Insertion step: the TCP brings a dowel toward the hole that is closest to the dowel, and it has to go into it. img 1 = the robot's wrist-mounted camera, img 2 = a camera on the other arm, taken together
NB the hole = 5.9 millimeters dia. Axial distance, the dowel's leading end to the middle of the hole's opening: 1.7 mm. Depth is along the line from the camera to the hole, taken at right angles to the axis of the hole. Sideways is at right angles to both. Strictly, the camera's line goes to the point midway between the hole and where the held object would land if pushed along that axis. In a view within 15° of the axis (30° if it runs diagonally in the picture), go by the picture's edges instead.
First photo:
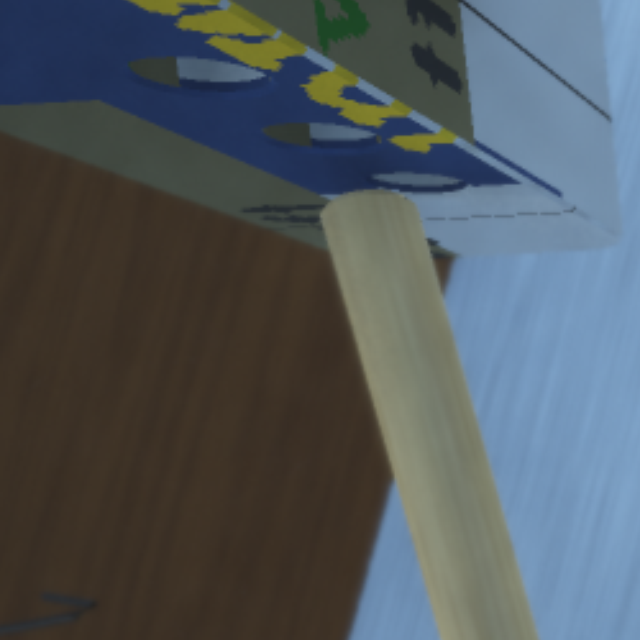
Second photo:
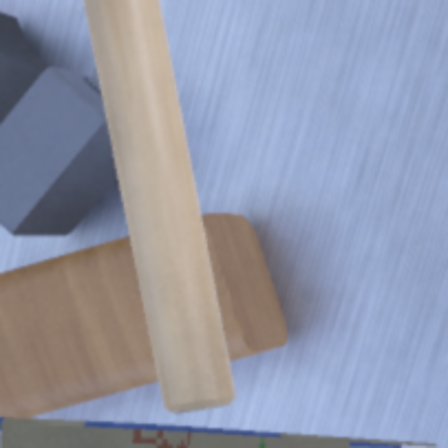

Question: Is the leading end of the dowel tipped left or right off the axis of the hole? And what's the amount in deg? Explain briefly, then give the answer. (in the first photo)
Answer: Leading end at [367, 204]
20 mm back along its center line: [456, 518]
If it were straight, that would be at [405, 530]
The difference has a component of 51.8 px right
At about 17.64 px/mm, that's 51.8 / 17.64 = 2.9 mm
Its tail end leans asin(2.9 / 20) = 8° that way, so its leading end points left
=> Left, 8°
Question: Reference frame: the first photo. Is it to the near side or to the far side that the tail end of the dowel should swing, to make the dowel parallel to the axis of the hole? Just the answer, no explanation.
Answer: Far side
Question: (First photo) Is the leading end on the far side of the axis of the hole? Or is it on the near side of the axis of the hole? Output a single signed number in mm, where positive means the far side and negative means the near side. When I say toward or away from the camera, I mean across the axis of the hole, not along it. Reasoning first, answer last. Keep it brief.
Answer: The first photo: leading end at [367, 204], hole at [417, 186]
The second photo: leading end at [201, 409], hole at [199, 431]
Let g be the gap along the axis, d the offset away from the first photo's camera, and s the offset to the right in the first photo
s ≈ -3.0 mm
In the first photo it looks 1.2 mm out along the axis: 0.97 g + 0.23 d = 1.2
In the second photo it looks 0.2 mm across the axis (right is positive): 0.78 d - 0.63 s = 0.2
Solving: g = 1.8 mm, d = -2.2 mm
=> -2.2
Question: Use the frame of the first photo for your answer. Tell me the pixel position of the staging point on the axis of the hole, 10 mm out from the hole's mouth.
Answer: [435, 346]
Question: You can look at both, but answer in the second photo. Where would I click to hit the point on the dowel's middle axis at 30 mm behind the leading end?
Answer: [126, 25]
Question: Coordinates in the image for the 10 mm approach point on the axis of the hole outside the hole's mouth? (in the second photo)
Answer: [203, 309]
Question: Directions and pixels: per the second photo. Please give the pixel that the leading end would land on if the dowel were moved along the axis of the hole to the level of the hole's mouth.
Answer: [201, 431]
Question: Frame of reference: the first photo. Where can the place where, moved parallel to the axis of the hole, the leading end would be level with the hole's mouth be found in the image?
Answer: [363, 175]
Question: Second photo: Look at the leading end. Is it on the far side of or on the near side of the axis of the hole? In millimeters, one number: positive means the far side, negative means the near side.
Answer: -3.7
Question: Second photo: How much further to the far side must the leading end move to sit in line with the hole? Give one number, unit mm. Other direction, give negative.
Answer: 3.7
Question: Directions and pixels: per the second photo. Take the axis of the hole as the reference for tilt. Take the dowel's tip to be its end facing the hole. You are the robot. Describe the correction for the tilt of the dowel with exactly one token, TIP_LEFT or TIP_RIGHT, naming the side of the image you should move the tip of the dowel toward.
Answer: TIP_LEFT
